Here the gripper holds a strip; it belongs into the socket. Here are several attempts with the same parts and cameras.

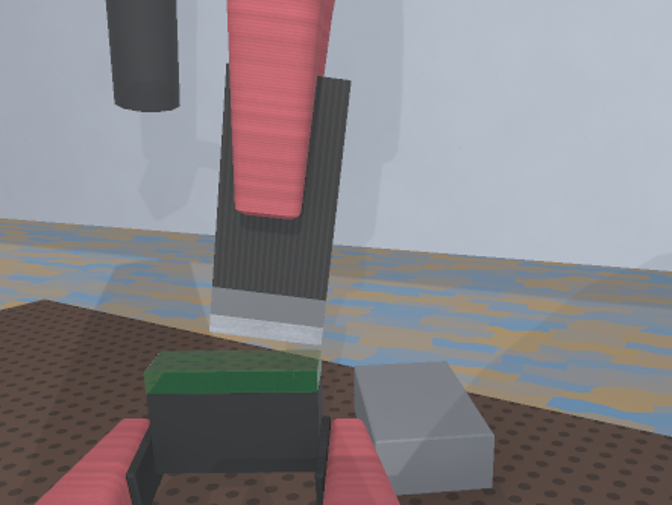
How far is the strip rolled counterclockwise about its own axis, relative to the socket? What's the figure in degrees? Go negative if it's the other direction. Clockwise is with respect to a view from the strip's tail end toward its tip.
0
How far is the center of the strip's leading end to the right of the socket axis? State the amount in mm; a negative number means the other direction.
7
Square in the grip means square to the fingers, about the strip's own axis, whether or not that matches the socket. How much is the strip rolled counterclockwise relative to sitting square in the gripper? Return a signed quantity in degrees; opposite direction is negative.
0
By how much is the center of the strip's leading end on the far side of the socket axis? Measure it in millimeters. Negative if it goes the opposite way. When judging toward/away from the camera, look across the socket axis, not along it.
2
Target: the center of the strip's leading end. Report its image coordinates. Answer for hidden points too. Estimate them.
[265, 338]

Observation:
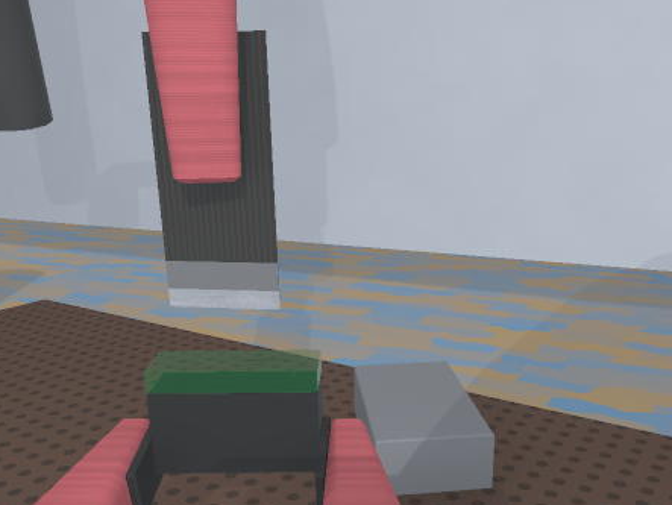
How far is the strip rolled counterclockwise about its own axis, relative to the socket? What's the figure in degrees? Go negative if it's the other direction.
-7
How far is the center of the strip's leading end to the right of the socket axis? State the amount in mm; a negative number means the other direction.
-1
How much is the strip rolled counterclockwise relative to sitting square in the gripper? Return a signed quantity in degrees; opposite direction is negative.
-17
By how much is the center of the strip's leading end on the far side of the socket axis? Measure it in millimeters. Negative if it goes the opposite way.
5
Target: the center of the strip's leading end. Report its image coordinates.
[225, 307]

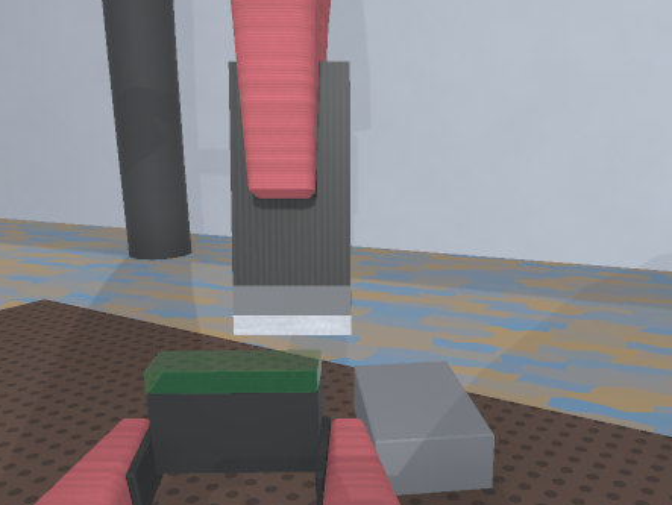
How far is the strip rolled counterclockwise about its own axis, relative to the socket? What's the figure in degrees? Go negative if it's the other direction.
0
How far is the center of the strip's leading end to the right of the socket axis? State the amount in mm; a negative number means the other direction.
12
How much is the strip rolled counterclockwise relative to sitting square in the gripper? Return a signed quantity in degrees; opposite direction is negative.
0
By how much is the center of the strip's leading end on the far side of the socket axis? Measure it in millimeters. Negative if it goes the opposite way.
-5
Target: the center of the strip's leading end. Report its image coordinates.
[292, 334]

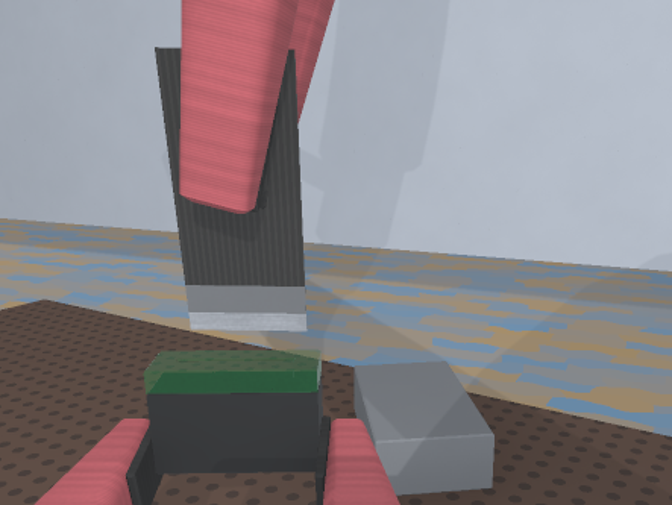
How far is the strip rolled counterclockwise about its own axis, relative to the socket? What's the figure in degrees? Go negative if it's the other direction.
-1
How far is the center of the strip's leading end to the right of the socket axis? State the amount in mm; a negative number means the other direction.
3
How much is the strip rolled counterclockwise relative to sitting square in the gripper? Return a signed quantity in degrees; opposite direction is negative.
6
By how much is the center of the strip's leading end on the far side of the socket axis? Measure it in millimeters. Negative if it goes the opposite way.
-2
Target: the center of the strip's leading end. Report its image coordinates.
[249, 330]
